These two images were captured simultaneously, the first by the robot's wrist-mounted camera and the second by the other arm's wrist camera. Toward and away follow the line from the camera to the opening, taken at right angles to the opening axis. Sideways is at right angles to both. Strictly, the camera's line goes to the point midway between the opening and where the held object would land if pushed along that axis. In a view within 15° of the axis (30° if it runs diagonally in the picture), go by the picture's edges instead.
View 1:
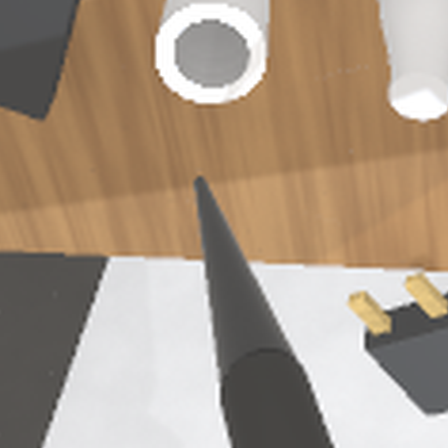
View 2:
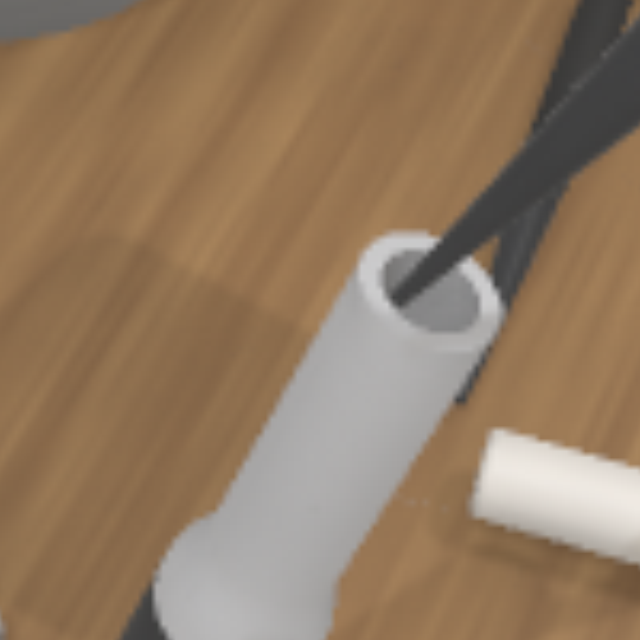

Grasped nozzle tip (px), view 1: [199, 181]
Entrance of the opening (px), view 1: [211, 54]
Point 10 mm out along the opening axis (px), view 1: [206, 87]
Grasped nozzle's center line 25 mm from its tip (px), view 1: [227, 270]
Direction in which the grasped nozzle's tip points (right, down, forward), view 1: [-0.22, -0.25, 0.94]
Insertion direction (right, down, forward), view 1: [0.00, -0.38, 0.93]
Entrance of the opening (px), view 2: [430, 291]
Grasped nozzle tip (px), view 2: [397, 300]
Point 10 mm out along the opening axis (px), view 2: [466, 232]
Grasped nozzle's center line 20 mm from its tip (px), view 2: [519, 186]
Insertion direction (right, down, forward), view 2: [-0.32, 0.70, 0.63]
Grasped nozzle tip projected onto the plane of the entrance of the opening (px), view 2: [359, 363]
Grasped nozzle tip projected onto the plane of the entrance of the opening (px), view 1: [205, 142]
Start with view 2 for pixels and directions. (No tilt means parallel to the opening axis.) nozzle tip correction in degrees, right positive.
13
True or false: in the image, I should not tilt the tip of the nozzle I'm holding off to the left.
True
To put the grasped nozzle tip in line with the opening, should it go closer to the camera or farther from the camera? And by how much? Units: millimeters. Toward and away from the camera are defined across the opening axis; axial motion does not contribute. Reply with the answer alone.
15.1 mm farther
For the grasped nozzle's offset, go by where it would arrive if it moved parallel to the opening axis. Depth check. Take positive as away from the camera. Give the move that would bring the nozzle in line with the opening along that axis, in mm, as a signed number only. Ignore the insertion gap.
+15.1
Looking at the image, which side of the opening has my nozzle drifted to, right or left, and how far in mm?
Left, 2.5 mm
